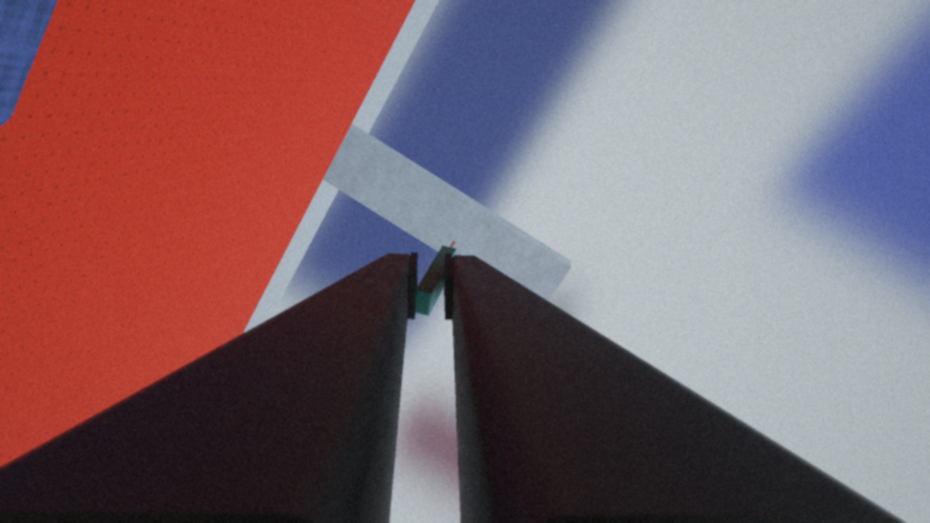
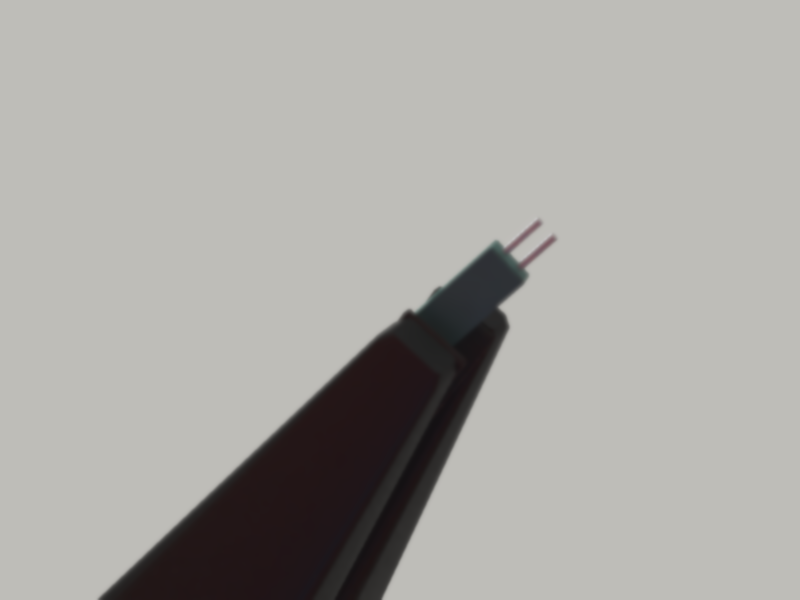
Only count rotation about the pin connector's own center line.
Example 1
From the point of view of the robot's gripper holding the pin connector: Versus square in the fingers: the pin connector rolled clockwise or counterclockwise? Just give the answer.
Clockwise

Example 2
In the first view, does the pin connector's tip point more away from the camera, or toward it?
Away

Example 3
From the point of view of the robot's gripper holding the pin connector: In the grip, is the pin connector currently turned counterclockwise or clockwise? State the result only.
Clockwise
